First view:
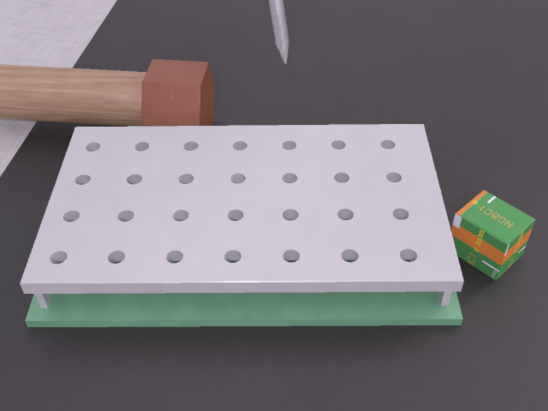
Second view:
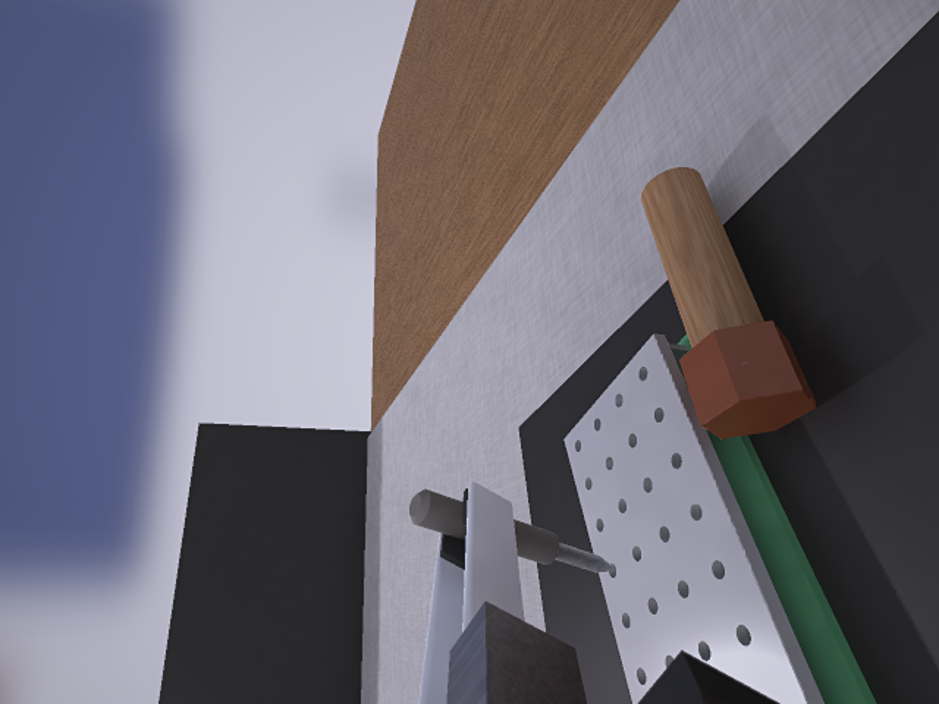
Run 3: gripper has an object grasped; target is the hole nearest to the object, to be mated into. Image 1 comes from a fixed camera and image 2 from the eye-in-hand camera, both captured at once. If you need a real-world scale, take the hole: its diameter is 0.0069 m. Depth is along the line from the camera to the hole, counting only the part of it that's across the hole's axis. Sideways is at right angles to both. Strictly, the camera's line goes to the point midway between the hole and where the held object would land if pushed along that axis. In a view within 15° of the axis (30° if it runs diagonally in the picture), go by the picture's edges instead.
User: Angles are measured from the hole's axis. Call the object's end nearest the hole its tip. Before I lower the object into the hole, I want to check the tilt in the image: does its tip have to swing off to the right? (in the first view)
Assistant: No

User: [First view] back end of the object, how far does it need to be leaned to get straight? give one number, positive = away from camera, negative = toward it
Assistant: -17.5°

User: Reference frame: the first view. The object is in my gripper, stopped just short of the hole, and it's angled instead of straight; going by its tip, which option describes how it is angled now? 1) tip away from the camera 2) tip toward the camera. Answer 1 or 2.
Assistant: 2

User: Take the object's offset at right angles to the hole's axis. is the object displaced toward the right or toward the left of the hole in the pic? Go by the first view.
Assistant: toward the left
